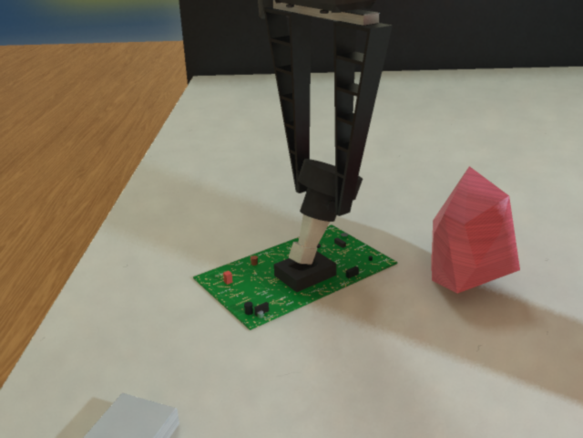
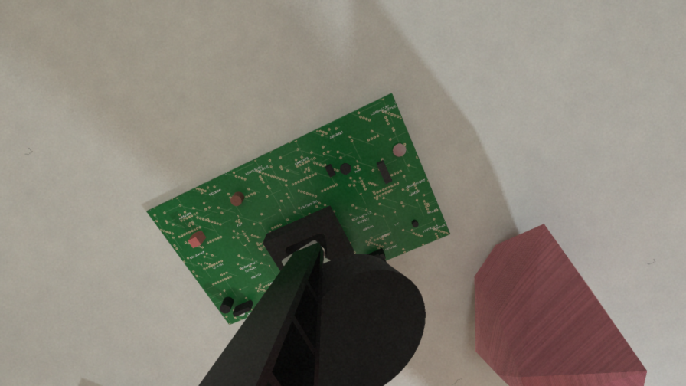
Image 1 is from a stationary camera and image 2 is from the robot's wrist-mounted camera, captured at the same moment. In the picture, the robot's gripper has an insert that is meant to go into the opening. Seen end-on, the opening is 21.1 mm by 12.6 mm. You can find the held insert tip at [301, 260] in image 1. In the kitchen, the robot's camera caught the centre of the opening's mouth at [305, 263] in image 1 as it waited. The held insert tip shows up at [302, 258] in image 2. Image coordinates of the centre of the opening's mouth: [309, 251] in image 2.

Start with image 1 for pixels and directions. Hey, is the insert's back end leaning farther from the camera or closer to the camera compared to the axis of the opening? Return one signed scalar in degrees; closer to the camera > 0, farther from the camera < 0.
-14
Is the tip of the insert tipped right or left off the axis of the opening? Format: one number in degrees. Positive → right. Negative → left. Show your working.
Tip at [301, 260]
50 mm back along its center line: [324, 195]
If it were straight, that would be at [300, 197]
The difference has a component of 24.4 px right
At about 1.46 px/mm, that's 24.4 / 1.46 = 16.7 mm
Its back end leans asin(16.7 / 50) = 20° that way, so its tip points left
Answer: -20
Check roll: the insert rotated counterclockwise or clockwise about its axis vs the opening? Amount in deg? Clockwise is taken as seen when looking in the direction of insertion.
1° clockwise
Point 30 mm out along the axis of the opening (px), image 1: [304, 226]
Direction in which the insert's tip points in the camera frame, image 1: [-0.31, 0.92, 0.23]
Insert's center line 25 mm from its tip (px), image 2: [319, 278]
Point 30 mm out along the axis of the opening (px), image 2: [303, 288]
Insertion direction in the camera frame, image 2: [-0.01, -0.36, 0.93]
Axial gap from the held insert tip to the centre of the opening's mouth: 3.7 mm
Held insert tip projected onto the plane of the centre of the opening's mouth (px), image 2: [303, 254]
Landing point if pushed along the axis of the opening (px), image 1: [301, 265]
